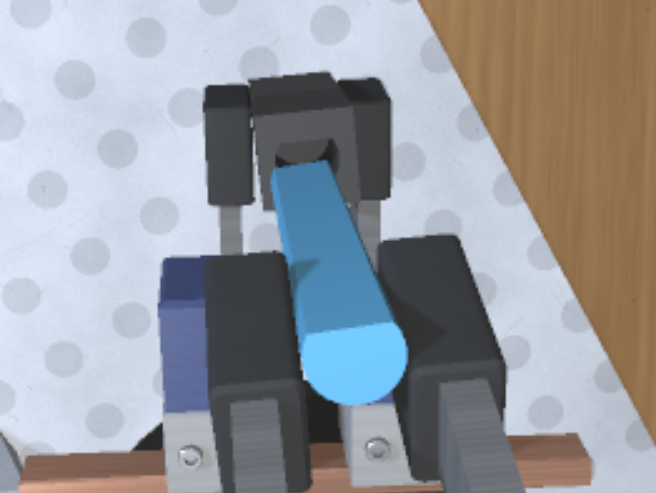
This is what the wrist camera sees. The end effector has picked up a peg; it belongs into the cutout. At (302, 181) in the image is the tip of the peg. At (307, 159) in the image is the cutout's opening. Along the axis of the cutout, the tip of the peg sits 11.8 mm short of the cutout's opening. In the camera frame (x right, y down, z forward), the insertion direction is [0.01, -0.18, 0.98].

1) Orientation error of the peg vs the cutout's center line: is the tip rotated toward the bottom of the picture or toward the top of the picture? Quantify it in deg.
0°
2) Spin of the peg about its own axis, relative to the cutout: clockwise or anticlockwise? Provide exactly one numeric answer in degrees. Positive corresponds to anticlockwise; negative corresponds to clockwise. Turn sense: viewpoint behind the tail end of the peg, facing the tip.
3
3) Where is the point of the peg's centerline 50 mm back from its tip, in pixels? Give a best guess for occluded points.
(346, 329)
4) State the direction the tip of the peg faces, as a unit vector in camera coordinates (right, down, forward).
[0.01, -0.18, 0.98]
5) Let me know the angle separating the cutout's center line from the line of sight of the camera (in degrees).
14°
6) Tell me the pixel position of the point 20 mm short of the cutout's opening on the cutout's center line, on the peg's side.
(320, 196)
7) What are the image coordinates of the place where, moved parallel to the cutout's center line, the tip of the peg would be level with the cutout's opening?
(296, 161)
